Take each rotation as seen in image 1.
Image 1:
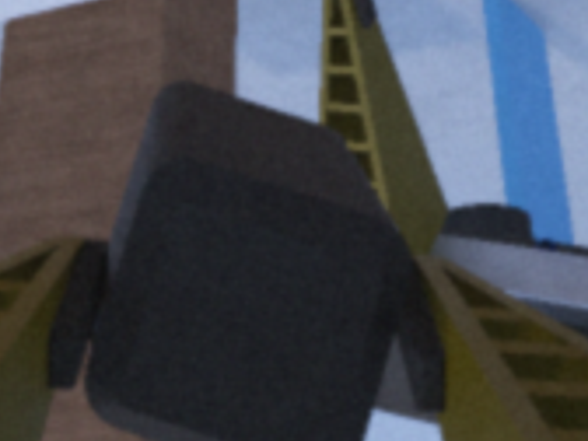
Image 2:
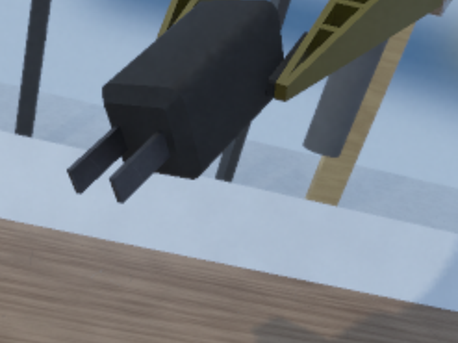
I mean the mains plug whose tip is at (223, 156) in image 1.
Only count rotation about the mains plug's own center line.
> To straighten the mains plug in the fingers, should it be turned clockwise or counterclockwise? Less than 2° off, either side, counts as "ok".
Counterclockwise
